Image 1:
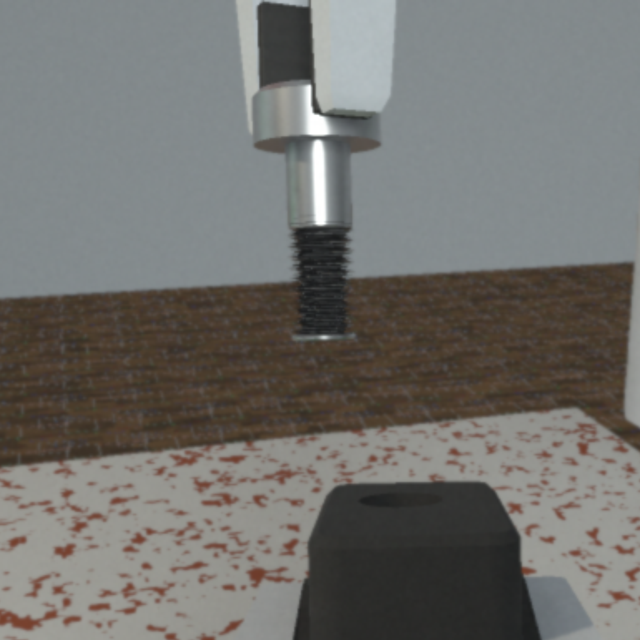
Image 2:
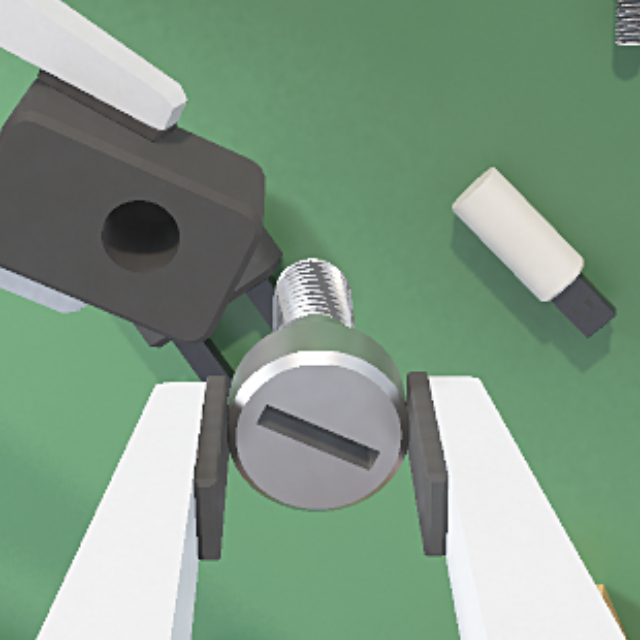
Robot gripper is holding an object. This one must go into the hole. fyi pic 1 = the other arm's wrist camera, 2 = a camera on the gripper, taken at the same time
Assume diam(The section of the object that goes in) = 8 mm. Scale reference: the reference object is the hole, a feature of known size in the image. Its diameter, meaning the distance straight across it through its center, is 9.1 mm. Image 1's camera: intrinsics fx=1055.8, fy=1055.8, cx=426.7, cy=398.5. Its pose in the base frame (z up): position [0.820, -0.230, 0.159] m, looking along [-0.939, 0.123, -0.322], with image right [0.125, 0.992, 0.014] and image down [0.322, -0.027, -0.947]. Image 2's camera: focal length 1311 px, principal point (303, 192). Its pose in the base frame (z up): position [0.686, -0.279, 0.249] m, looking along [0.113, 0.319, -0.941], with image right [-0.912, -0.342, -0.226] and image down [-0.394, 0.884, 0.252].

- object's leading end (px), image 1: (323, 339)
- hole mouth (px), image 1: (400, 499)
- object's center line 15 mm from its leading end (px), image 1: (319, 214)
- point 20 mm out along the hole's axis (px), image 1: (397, 310)
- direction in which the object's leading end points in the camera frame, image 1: [0.02, 1.00, 0.08]
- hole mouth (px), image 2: (140, 237)
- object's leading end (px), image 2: (312, 292)
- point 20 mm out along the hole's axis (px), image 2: (119, 311)
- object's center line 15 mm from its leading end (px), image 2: (315, 358)
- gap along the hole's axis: 1.68 cm
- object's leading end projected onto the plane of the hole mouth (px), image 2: (310, 231)
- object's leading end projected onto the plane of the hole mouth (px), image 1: (327, 476)
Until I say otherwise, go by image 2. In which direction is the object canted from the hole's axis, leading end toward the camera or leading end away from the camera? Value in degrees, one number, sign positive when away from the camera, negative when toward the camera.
0.4
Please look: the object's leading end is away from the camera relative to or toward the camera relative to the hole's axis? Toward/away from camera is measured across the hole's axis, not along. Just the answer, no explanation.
toward
